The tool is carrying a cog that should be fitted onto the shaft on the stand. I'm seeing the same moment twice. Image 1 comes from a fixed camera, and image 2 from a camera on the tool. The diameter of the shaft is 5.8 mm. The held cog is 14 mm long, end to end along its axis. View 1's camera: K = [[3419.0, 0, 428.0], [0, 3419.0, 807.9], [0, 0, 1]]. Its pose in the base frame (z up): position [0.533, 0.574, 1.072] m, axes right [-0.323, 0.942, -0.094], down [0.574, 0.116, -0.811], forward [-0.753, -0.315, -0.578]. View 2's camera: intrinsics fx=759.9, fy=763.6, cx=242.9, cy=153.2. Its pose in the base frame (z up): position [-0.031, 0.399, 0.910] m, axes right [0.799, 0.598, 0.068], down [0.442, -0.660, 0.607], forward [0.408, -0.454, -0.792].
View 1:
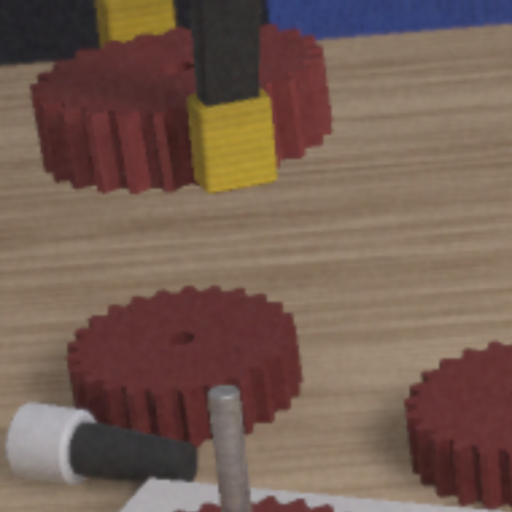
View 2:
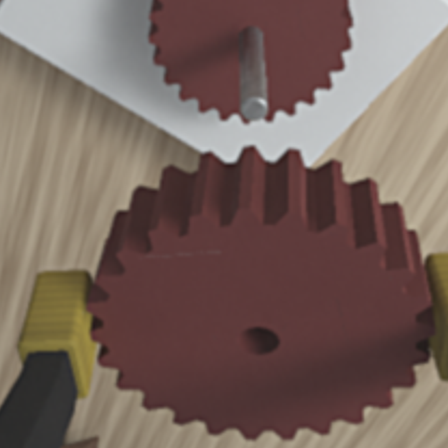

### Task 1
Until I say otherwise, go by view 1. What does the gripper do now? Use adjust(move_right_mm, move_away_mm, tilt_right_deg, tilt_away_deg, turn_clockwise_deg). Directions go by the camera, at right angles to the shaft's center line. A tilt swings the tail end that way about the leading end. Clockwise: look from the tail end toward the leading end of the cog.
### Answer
adjust(1.3, 0.5, 3, -3, 0)
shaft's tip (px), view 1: (223, 390)
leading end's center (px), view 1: (188, 144)
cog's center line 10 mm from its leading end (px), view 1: (179, 88)
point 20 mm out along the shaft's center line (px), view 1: (211, 289)
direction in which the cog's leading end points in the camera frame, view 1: [0.12, 0.87, 0.48]
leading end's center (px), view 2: (261, 273)
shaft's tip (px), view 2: (254, 110)
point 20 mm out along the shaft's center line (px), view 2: (256, 166)
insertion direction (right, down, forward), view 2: [-0.01, -0.57, 0.82]
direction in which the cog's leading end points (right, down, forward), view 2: [0.05, -0.60, 0.80]
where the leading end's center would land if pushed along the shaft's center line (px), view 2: (254, 115)
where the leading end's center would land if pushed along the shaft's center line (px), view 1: (216, 392)
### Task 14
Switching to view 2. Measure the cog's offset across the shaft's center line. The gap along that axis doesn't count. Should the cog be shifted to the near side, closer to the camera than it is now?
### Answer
Yes
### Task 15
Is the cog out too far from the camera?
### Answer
Yes
